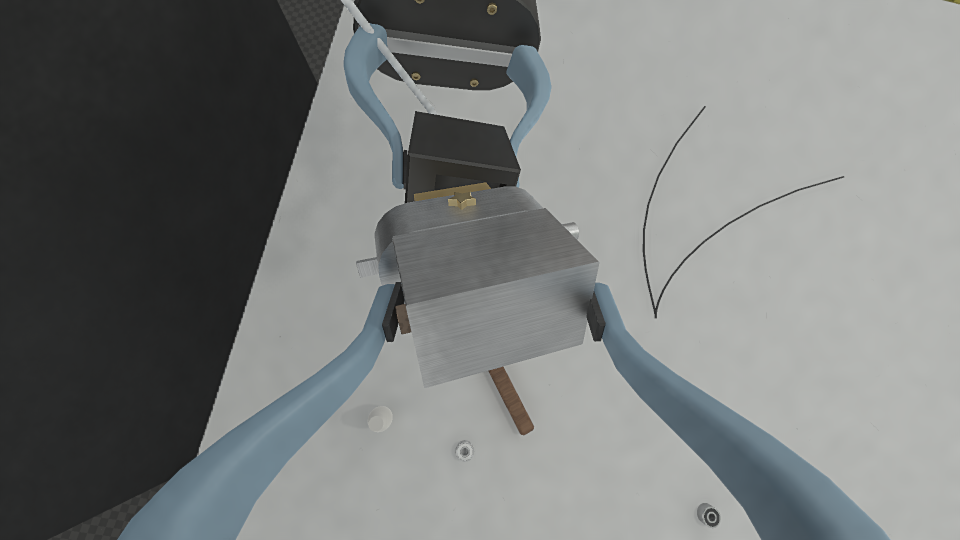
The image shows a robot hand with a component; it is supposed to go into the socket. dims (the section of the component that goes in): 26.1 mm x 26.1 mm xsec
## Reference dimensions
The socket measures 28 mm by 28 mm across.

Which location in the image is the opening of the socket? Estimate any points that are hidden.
(466, 210)

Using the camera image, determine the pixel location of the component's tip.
(452, 219)

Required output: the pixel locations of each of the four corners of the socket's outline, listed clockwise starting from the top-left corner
(436, 174), (506, 184), (491, 241), (428, 234)

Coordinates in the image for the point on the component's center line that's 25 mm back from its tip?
(471, 254)

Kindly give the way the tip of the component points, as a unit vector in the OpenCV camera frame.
[-0.29, -0.57, 0.77]

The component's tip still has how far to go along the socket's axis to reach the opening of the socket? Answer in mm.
13.2 mm

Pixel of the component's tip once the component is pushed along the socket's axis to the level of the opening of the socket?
(452, 201)

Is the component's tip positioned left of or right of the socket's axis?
left

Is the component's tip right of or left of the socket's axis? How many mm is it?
5.5 mm left

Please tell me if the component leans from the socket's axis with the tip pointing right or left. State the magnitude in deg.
12 degrees left

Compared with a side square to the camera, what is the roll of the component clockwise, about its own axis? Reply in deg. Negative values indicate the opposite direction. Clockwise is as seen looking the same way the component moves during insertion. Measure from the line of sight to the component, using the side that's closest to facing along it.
19

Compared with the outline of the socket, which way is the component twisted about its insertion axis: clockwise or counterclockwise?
It's twisted counterclockwise.

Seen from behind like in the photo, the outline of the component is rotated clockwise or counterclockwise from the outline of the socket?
counterclockwise

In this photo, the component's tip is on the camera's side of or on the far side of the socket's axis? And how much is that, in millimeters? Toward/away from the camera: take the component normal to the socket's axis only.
4.6 mm to the camera's side

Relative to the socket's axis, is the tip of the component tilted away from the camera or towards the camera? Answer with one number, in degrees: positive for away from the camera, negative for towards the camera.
4

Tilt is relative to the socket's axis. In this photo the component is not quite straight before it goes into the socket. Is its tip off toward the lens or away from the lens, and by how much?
Away from the lens, 4°
